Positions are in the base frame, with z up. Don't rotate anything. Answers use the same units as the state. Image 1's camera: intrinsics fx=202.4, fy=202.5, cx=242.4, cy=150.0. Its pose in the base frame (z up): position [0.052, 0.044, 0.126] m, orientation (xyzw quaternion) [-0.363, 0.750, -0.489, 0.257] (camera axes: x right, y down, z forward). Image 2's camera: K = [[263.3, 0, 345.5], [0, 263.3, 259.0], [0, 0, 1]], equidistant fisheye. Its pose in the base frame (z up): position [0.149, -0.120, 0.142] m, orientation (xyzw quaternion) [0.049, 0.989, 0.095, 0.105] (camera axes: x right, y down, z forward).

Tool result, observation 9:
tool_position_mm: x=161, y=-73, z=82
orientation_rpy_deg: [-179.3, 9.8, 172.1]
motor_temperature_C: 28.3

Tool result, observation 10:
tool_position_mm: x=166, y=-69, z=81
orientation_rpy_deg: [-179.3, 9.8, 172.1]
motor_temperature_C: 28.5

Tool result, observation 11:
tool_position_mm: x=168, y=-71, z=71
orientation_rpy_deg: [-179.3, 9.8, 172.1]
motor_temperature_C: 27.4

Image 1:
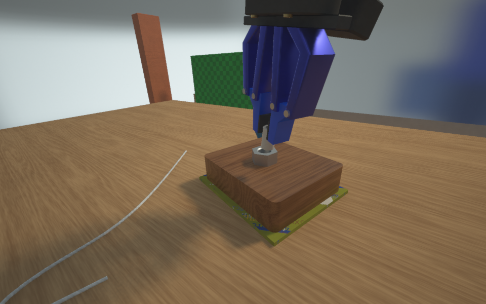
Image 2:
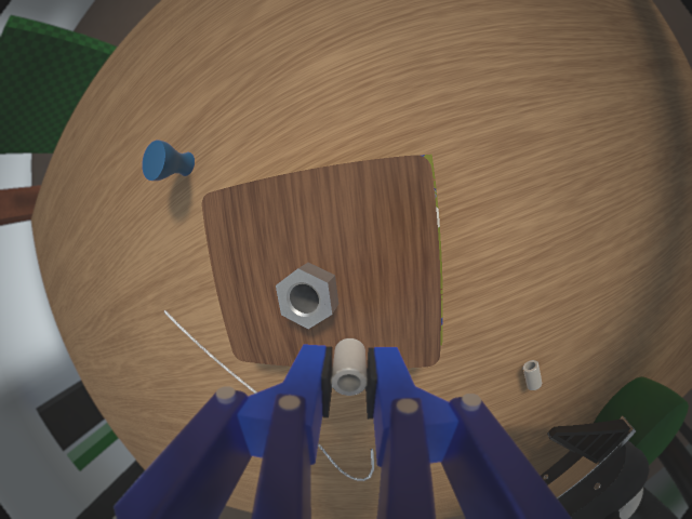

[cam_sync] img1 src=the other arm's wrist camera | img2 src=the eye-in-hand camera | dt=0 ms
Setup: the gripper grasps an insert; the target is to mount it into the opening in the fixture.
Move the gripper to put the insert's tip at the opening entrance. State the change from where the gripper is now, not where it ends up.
x=21, y=-16, z=-14
